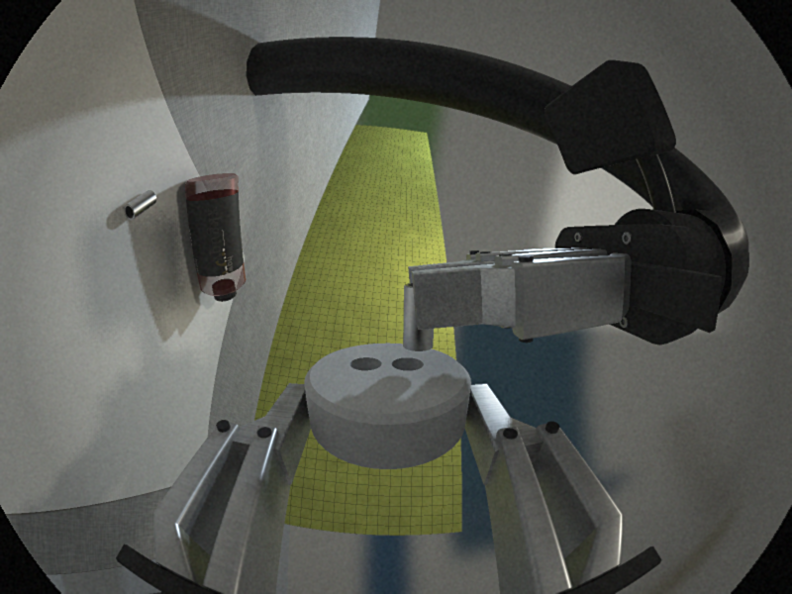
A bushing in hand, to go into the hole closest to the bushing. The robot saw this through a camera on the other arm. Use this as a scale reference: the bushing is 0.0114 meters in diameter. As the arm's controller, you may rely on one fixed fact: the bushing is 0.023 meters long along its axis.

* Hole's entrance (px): (407, 363)
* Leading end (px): (417, 345)
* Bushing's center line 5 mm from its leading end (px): (418, 333)
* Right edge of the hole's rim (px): (423, 364)
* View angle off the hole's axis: 65°
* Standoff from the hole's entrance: 0.77 cm
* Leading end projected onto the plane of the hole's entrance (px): (417, 364)
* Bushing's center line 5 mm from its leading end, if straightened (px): (418, 333)
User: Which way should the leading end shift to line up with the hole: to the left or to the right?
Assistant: Left
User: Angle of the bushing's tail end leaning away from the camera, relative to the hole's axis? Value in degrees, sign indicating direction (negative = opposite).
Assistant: 0
